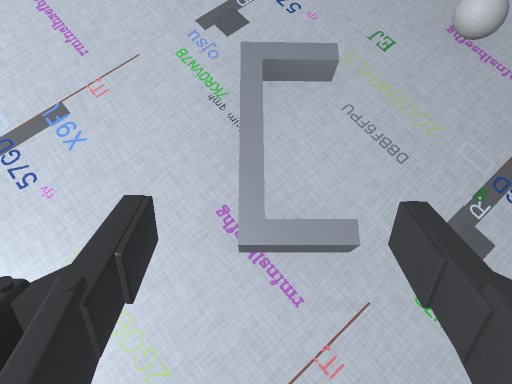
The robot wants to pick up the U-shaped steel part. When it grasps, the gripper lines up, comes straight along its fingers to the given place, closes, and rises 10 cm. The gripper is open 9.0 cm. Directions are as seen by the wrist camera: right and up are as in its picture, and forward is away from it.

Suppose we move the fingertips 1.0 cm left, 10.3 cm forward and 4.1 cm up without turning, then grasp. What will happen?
It's held firmly, and lifts cleanly.
